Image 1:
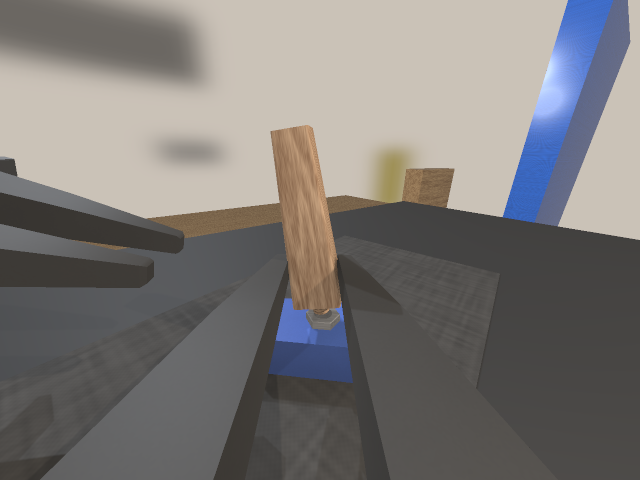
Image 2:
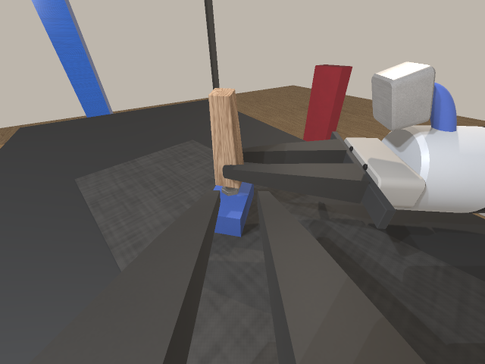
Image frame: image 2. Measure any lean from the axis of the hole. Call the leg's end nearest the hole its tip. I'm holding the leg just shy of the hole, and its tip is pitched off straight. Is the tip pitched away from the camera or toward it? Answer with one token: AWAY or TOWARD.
AWAY
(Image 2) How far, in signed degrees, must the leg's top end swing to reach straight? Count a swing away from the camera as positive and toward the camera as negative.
+8°
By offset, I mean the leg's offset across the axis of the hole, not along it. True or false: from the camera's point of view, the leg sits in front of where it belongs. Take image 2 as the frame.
True
